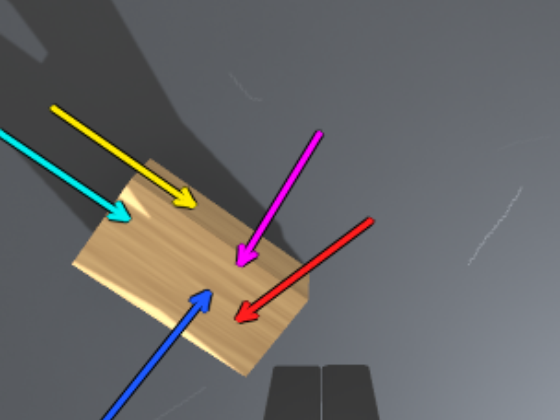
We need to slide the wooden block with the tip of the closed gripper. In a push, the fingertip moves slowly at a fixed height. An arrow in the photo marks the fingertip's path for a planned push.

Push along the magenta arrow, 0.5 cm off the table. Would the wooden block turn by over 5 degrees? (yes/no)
yes
